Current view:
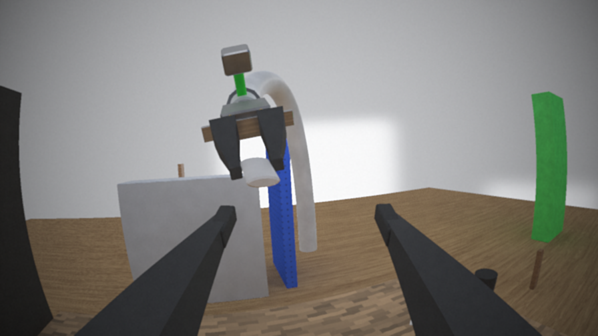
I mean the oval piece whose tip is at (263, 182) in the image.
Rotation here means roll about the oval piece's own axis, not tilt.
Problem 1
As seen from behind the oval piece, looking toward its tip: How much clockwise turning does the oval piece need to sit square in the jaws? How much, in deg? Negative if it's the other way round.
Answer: +10
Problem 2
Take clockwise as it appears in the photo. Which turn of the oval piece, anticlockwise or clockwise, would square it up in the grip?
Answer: anticlockwise
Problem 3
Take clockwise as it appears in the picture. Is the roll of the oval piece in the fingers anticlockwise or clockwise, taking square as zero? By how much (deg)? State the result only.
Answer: 10° clockwise
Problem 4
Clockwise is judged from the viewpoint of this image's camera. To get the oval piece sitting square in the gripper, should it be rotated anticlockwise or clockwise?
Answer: anticlockwise
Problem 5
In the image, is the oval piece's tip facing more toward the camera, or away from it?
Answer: toward
